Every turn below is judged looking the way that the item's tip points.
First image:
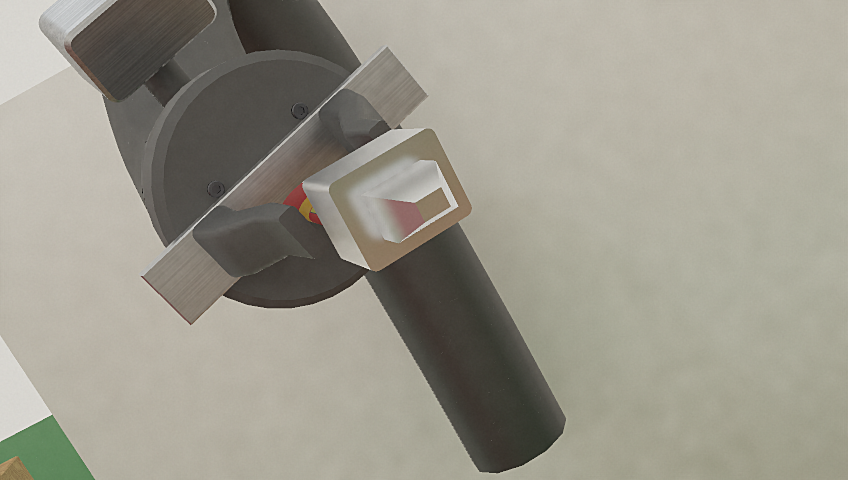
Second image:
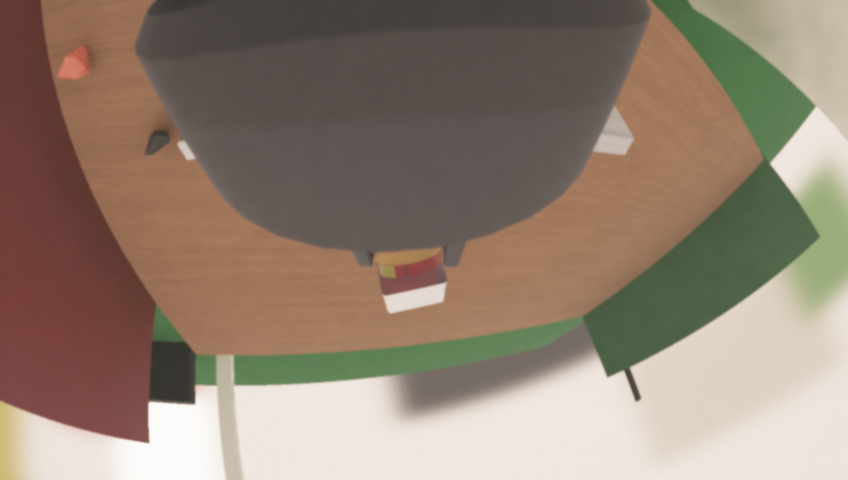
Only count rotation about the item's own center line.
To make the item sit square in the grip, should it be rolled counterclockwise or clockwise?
Clockwise
